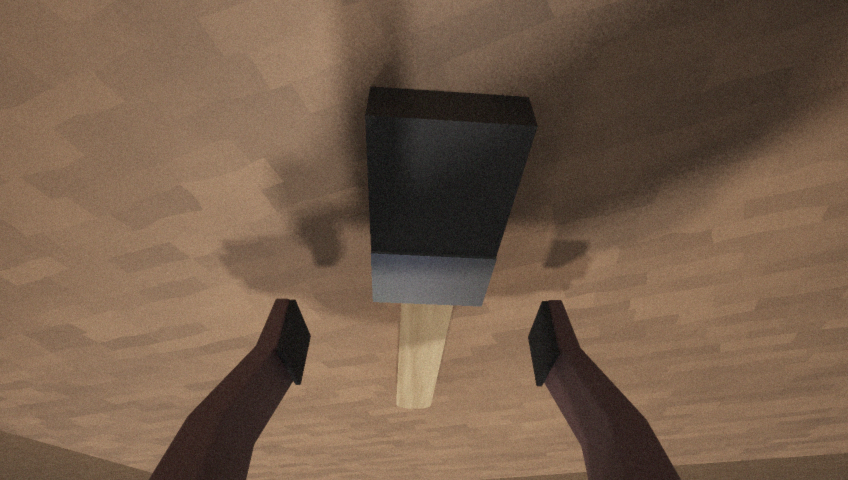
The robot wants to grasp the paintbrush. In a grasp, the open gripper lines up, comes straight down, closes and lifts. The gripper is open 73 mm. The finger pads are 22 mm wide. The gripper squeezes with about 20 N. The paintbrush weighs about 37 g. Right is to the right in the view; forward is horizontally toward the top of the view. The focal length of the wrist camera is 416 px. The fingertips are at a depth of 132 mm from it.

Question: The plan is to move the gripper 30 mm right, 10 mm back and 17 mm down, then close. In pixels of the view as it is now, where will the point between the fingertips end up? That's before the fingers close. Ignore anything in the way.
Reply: (503, 291)

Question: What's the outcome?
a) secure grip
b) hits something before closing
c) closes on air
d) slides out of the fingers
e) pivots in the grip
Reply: b
